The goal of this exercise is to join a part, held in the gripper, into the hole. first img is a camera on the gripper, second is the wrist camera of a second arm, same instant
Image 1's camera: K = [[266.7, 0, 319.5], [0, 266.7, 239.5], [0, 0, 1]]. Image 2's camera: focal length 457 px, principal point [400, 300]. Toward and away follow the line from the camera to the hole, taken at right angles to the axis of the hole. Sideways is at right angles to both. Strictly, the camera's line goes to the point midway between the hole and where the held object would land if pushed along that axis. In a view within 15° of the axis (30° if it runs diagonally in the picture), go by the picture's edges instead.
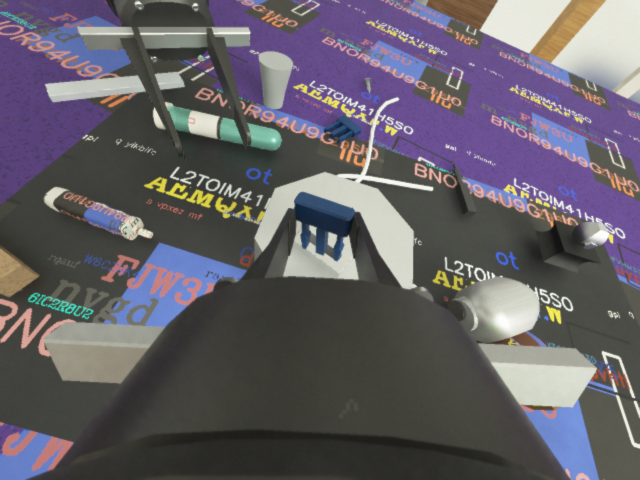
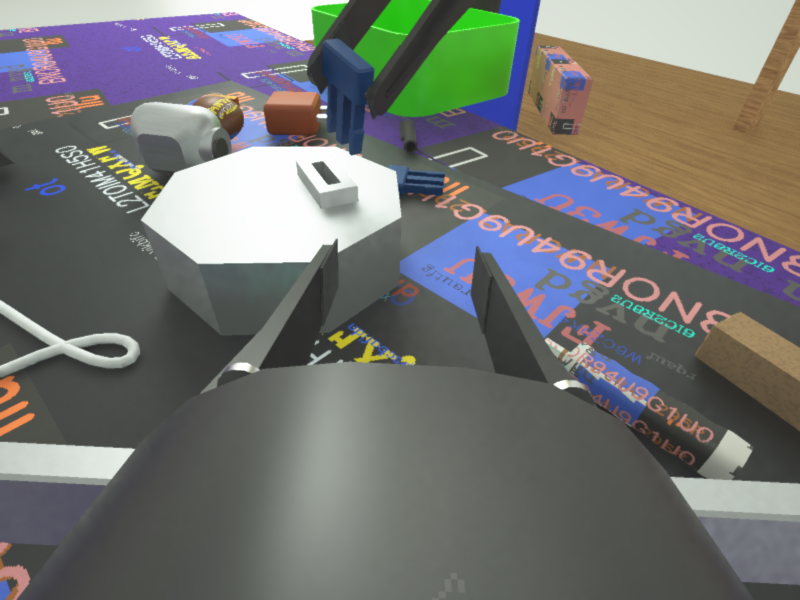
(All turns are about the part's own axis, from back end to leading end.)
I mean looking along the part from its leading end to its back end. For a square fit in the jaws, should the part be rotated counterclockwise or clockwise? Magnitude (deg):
Clockwise, 21°
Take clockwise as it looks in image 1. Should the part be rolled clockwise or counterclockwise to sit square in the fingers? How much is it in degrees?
Counterclockwise, 21°
